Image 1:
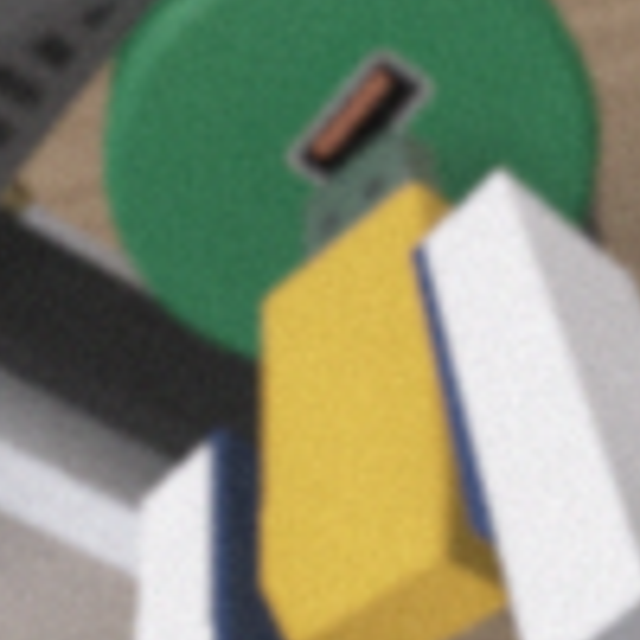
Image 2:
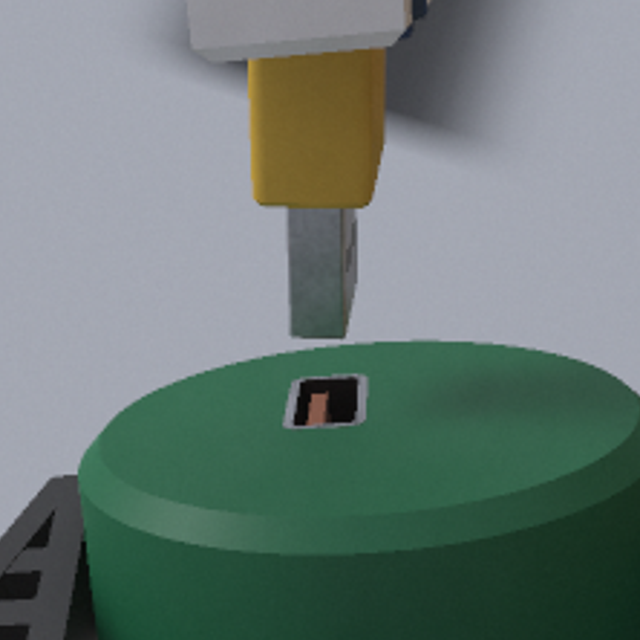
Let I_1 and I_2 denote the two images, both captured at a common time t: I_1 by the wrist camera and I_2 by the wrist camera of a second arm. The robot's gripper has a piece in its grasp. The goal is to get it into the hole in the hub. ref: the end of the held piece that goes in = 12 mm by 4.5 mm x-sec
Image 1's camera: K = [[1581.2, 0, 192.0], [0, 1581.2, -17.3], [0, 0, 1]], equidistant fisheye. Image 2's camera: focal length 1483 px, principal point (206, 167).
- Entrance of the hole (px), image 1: (359, 123)
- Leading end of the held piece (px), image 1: (367, 175)
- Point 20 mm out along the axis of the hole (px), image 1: (383, 234)
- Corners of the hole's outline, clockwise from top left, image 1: (381, 56), (425, 87), (338, 187), (294, 158)
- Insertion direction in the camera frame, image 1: [0.00, -0.36, 0.93]
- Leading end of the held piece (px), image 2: (324, 309)
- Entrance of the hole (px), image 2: (326, 400)
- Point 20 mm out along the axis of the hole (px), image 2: (304, 167)
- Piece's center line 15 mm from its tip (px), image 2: (321, 136)
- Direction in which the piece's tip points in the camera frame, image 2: [0.04, 0.95, 0.32]
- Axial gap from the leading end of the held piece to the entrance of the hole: 8.1 mm
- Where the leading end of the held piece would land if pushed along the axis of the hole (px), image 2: (334, 403)
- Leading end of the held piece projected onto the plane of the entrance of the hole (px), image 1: (358, 133)
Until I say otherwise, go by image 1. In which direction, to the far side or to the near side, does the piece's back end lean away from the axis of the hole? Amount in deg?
Far side, 10 degrees
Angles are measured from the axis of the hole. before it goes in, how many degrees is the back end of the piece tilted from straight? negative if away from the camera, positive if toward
-10°
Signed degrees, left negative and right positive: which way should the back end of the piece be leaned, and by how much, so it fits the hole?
+5°
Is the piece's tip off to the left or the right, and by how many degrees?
The right, 5°
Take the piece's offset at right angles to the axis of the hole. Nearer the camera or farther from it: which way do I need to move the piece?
Nearer the camera.
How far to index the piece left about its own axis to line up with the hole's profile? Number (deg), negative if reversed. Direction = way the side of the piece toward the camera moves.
4
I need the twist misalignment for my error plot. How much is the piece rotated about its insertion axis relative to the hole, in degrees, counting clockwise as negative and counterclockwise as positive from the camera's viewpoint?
-4°
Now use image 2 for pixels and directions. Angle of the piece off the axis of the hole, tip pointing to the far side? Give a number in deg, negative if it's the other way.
10
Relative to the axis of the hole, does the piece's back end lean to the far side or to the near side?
Near side
